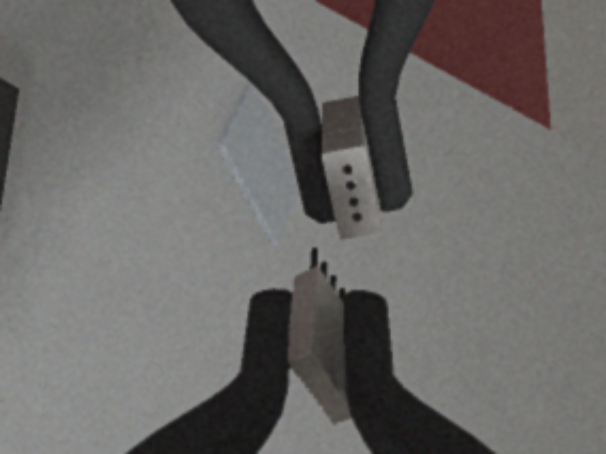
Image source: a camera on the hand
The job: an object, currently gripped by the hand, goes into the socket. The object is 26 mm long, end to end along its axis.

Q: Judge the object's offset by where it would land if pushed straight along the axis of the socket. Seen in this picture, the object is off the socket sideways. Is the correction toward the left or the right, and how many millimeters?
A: Toward the right, 4 mm
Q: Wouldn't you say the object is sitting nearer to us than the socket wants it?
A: No
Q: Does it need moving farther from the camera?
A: No.
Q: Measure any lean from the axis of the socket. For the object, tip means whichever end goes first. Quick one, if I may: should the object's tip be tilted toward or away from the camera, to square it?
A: Away
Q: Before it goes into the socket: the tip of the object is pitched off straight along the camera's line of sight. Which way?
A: Toward the lens
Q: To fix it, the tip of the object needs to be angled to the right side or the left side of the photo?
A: It needs to be angled to the left side.
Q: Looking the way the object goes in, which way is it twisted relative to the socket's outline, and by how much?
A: Counterclockwise, 18.6°
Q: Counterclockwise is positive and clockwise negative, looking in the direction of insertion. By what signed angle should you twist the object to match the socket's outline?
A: -18.6°
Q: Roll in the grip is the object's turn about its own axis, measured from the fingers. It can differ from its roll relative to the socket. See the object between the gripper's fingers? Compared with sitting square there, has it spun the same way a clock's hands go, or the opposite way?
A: It has spun the opposite way to a clock's hands, by 31.2°.
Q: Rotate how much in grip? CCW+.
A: -31.2°
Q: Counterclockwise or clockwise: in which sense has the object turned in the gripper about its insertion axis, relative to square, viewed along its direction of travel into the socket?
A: Counterclockwise
